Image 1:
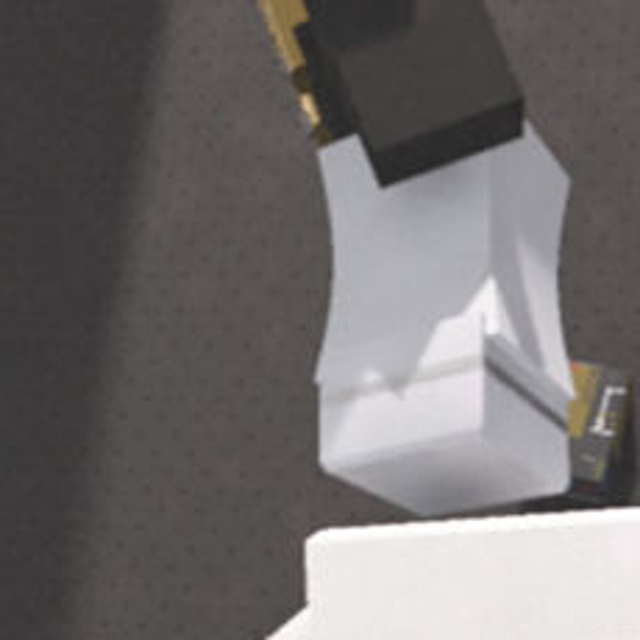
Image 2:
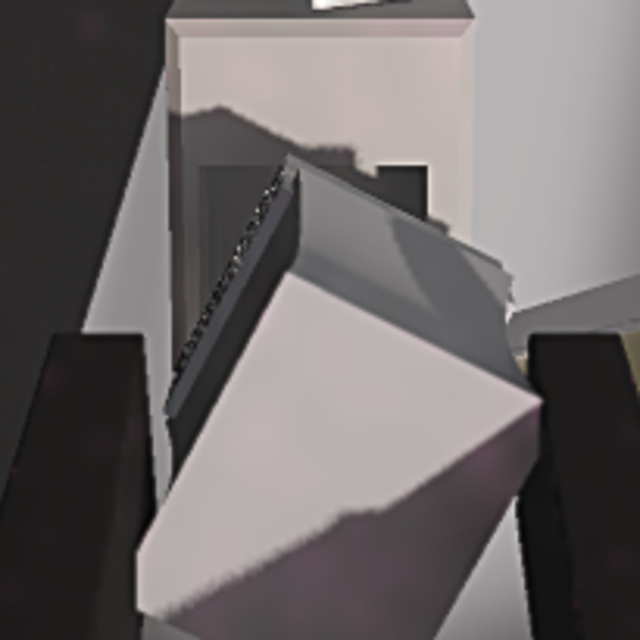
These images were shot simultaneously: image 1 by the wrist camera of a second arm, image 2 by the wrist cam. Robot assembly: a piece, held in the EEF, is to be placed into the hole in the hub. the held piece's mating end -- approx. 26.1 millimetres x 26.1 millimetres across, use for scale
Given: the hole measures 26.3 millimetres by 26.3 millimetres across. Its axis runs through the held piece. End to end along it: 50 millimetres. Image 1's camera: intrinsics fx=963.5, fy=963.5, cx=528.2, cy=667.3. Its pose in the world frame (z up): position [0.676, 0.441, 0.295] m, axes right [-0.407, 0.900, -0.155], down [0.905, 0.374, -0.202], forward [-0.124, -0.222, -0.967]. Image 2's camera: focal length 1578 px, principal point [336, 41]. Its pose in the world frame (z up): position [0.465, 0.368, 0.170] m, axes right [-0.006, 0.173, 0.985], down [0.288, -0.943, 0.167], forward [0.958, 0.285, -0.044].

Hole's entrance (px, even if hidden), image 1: [455, 555]
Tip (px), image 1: [449, 482]
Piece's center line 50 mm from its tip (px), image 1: [447, 165]
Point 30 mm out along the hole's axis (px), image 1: [442, 361]
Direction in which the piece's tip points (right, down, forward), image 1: [0.02, 0.99, -0.14]
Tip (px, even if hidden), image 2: [338, 306]
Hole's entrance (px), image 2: [312, 274]
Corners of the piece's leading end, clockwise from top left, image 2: [290, 158], [491, 260], [386, 451], [187, 352]
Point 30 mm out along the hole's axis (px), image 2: [308, 380]
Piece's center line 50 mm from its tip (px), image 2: [336, 505]
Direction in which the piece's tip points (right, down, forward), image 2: [0.01, -0.15, 0.99]
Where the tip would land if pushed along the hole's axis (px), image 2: [338, 275]
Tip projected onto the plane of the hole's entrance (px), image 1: [453, 550]
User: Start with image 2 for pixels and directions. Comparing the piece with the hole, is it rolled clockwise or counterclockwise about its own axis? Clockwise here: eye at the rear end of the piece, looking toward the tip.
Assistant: Clockwise
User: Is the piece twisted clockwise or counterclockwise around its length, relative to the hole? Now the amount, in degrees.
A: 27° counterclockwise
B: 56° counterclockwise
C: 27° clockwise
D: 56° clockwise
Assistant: C
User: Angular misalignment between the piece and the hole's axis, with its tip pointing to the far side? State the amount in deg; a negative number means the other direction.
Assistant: 3
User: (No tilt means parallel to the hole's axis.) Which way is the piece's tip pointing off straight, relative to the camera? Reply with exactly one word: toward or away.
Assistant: away
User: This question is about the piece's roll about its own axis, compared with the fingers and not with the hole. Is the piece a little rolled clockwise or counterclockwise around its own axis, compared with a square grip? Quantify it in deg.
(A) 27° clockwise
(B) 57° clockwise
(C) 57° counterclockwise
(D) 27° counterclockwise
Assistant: A
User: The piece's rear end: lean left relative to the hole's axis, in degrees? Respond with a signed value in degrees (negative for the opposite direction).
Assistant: 0
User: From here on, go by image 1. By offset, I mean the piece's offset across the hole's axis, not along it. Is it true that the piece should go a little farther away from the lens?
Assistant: Yes
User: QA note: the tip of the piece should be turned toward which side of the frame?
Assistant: Right
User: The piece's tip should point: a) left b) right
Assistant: b
